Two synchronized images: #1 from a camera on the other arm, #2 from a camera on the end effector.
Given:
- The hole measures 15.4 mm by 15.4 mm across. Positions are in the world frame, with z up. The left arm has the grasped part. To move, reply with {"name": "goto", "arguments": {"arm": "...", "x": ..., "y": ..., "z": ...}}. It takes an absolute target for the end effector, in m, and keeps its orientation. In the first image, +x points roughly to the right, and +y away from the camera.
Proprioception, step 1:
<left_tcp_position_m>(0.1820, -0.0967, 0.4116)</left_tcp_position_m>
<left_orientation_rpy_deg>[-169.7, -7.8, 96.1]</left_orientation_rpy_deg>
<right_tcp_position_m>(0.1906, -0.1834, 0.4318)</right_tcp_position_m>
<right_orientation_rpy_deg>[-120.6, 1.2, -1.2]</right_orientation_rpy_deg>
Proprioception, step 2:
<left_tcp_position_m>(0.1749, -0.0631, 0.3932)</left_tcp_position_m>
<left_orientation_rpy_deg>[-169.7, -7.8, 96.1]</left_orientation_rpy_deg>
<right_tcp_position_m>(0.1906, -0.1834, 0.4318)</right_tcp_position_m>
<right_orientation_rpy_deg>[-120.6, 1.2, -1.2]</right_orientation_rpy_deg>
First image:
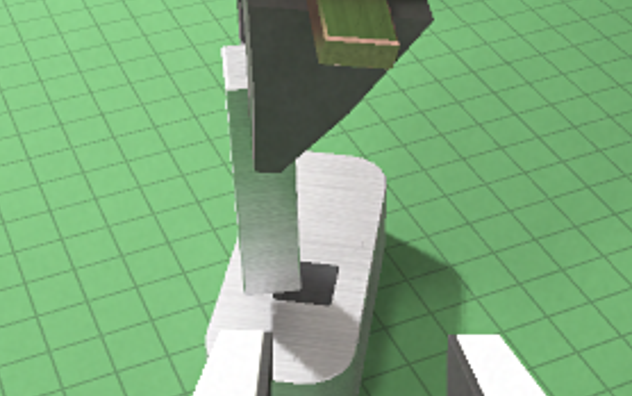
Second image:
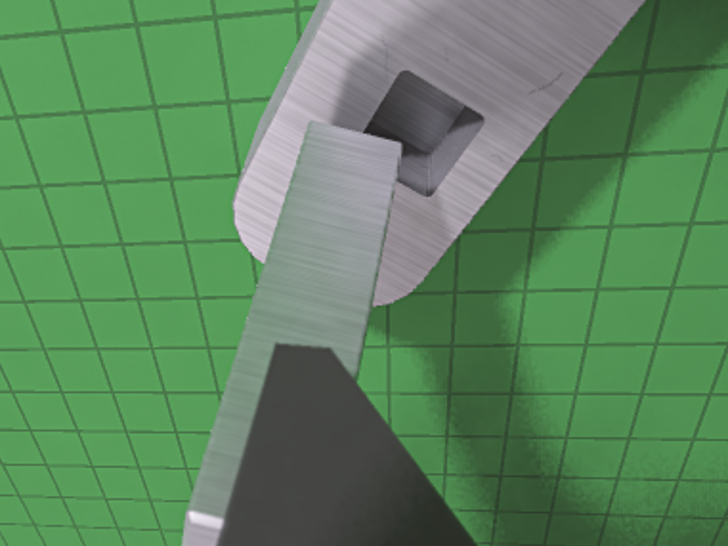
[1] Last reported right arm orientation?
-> [-120.6, 1.2, -1.2]
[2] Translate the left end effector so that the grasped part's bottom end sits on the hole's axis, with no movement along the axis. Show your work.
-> Now at (0.1749, -0.0631, 0.3932)
Move by (0.0093, 0.0049, 0.0000)
x: 0.1749 + 0.0093 = 0.1842
y: -0.0631 + 0.0049 = -0.0582
z: 0.3932 + 0.0000 = 0.3932
Answer: {"name": "goto", "arguments": {"arm": "left", "x": 0.1842, "y": -0.0582, "z": 0.3932}}
